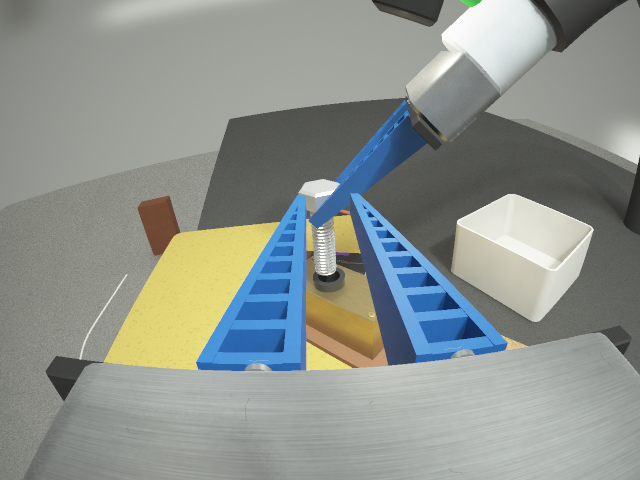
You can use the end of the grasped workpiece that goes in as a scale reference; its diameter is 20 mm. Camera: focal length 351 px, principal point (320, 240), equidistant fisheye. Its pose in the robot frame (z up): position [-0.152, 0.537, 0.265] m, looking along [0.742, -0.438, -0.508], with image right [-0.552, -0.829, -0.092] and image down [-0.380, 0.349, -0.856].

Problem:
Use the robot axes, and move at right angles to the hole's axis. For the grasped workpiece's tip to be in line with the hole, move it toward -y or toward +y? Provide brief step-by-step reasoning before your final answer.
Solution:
Move to the right ≈ 2.3 mm, along [-0.52, -0.85, 0.00]
Move further from the camera ≈ 7.5 mm, along [0.85, -0.52, 0.00]
y: 2.3 × -0.85 + 7.5 × -0.52 = -5.9 mm
=> -y
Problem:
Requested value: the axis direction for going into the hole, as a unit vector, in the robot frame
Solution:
[0.00, 0.00, -1.00]
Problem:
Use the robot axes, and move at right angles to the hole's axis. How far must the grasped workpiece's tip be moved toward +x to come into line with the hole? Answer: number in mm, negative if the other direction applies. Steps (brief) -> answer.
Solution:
Move to the right ≈ 2.3 mm, along [-0.52, -0.85, 0.00]
Move further from the camera ≈ 7.5 mm, along [0.85, -0.52, 0.00]
x: 2.3 × -0.52 + 7.5 × 0.85 = 5.2 mm
=> +5.2
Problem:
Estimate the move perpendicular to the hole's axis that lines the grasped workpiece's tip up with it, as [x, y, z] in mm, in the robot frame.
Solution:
[5.2, -5.9, 0.0]
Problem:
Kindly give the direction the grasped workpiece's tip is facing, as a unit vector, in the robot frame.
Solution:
[0.01, 0.02, -1.00]
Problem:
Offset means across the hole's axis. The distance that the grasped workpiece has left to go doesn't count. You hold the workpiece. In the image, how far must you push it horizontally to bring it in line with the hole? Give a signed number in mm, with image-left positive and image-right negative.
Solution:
-2.3 mm
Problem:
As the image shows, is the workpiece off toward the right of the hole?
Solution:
No
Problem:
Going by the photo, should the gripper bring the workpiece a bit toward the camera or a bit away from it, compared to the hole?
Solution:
A bit away from the camera, 7.5 mm.
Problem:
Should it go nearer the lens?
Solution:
No
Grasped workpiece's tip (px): (325, 269)
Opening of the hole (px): (328, 275)
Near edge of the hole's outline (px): (329, 282)
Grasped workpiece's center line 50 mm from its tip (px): (322, 221)
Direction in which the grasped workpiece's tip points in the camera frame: [0.07, 0.86, 0.51]
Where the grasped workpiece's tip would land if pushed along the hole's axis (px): (326, 280)
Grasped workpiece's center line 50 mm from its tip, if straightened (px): (320, 221)
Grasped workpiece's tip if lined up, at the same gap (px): (327, 264)
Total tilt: 1°
